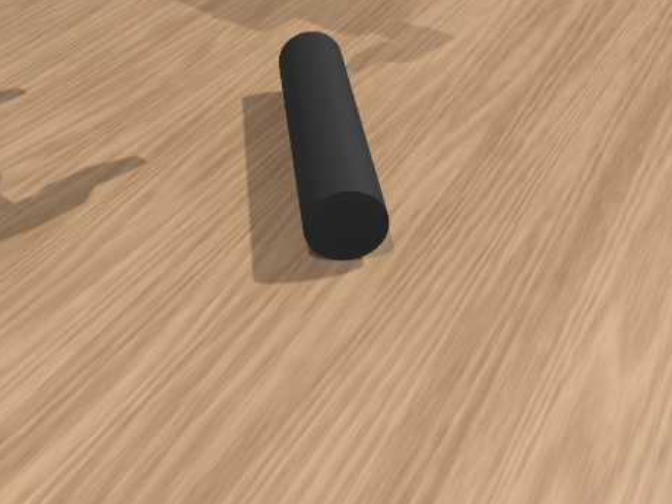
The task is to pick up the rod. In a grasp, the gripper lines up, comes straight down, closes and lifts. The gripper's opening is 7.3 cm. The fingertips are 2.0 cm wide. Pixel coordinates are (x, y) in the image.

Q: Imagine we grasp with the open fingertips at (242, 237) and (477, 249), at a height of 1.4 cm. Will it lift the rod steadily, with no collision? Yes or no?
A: No
